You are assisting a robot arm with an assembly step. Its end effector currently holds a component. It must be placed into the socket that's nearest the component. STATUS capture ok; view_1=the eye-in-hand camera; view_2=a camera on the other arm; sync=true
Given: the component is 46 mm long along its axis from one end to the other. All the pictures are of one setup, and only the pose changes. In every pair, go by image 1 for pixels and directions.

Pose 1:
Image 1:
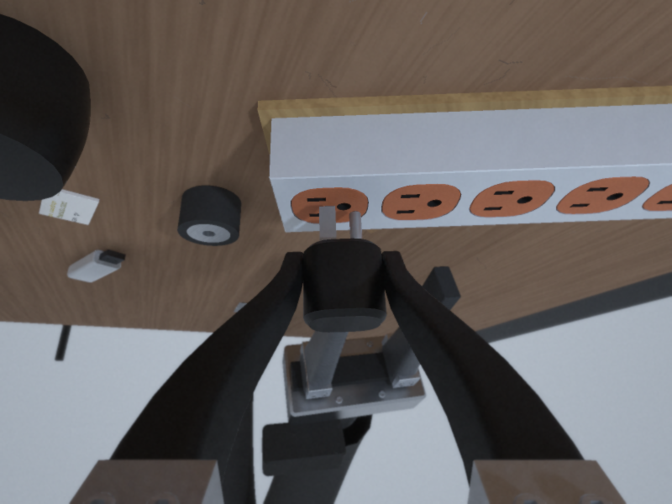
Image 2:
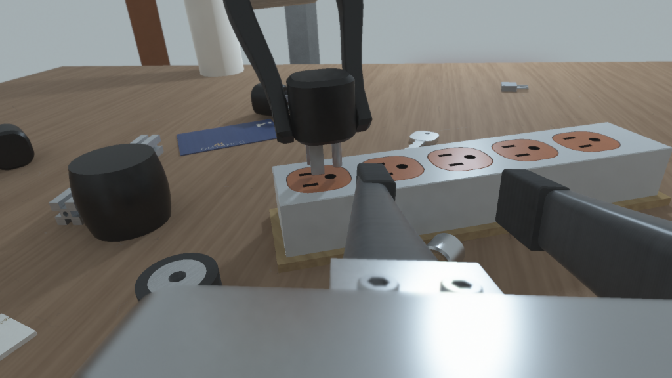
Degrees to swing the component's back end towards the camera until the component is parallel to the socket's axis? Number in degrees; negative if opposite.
0
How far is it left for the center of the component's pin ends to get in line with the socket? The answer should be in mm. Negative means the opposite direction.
4.2
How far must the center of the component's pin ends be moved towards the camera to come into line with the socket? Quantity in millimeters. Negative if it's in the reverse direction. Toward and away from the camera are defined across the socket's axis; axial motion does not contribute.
-1.6
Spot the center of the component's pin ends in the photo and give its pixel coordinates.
x=340, y=213
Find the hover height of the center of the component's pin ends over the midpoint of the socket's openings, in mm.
4.2 mm

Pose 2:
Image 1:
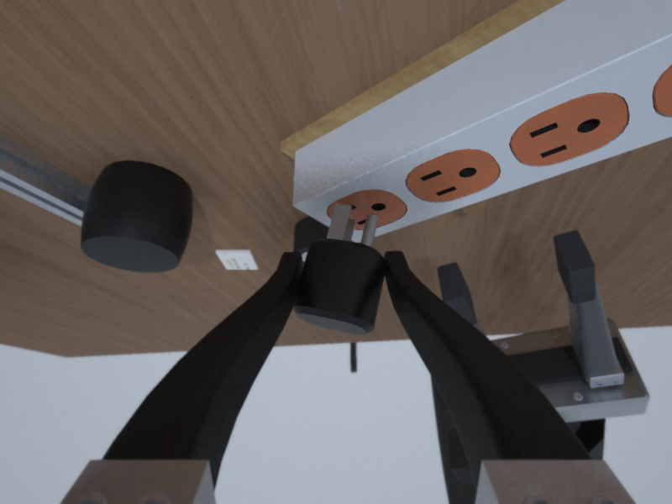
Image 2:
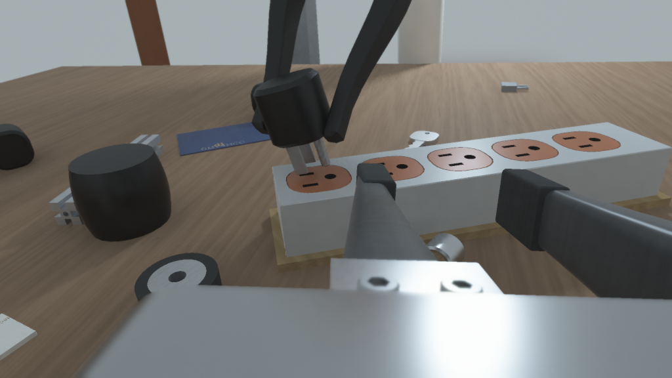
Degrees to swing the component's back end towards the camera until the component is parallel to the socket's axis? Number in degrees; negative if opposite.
4
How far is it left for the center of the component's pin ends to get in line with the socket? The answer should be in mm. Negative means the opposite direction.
-3.4
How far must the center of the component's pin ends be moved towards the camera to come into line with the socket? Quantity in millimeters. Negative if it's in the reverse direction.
-4.7
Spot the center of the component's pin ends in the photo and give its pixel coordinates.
x=358, y=213
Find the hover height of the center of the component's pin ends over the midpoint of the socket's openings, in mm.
3.7 mm

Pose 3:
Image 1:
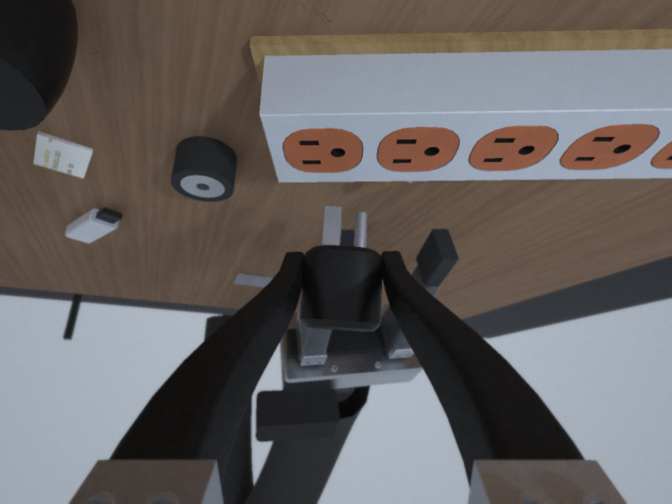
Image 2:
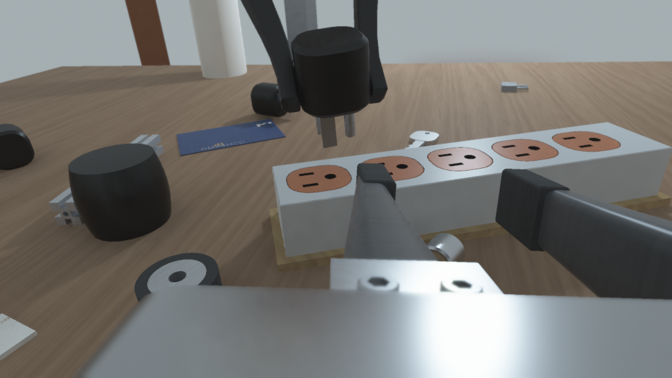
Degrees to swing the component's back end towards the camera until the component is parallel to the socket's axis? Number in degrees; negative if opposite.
9
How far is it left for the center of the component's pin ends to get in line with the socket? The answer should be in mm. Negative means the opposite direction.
9.4
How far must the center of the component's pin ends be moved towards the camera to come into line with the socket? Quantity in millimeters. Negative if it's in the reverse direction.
7.7
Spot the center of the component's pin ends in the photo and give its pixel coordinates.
x=346, y=212
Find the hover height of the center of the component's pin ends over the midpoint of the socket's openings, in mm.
22.7 mm
